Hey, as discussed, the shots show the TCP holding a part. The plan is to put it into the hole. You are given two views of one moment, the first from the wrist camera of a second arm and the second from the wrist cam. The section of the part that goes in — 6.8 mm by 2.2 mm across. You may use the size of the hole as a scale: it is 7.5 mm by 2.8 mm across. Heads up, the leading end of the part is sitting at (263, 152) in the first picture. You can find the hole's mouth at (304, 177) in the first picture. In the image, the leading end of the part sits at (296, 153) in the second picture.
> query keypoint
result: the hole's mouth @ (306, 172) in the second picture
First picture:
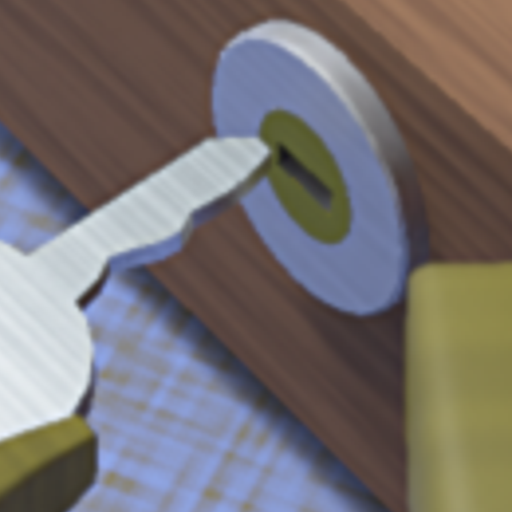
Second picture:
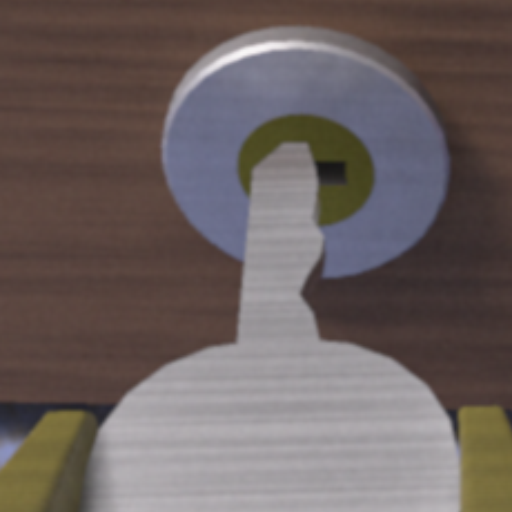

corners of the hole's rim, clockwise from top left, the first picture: (278, 140), (333, 191), (330, 214), (276, 163)
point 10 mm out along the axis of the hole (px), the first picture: (212, 226)
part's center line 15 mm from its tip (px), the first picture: (123, 243)
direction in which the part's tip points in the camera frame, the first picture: [0.77, -0.52, 0.36]
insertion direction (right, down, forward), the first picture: [0.79, -0.44, 0.43]
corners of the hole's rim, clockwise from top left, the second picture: (264, 159), (345, 160), (347, 186), (267, 184)
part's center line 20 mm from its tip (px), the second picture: (284, 330)
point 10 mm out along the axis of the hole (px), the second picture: (298, 242)
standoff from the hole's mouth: 4.7 mm
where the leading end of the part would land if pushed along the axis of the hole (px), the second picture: (300, 121)
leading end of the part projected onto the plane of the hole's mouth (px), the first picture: (307, 130)
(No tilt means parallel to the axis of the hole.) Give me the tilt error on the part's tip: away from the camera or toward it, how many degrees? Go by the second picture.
Toward the camera, 6°
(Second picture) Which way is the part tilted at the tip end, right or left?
Left
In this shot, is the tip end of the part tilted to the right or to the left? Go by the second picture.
It's tilted to the left.
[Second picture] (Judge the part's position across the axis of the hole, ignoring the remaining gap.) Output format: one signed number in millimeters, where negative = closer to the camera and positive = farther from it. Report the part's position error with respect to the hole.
-5.4
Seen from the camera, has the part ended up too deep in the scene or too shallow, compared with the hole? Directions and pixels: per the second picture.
Too shallow
